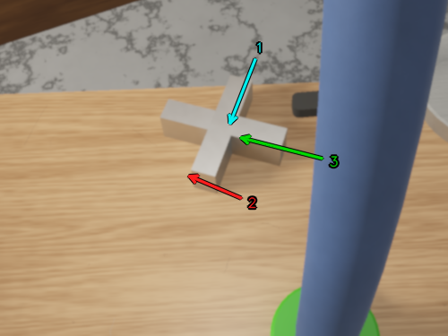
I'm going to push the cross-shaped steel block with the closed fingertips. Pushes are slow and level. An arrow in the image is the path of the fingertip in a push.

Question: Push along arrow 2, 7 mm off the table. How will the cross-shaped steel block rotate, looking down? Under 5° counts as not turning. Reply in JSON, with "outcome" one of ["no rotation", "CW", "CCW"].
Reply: {"outcome": "CW"}
